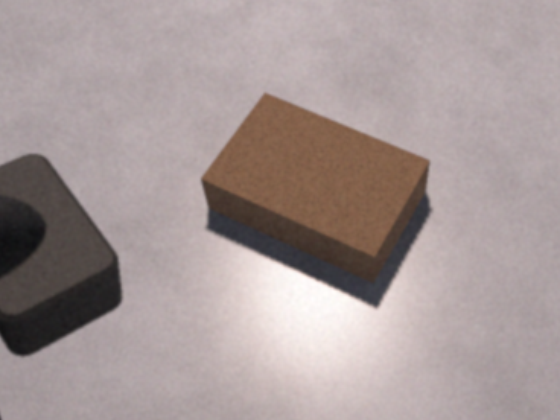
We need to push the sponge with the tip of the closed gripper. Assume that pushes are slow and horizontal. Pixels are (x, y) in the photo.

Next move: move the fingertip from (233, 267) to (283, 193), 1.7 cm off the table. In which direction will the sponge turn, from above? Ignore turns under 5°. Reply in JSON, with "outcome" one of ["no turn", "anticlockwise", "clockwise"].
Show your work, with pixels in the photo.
In the photo, it goes mostly up.
The center of mass is at (317, 184).
The push's line passes left of the center of mass.
Pushing up, left of the center of mass, turns it clockwise.
Answer: {"outcome": "clockwise"}
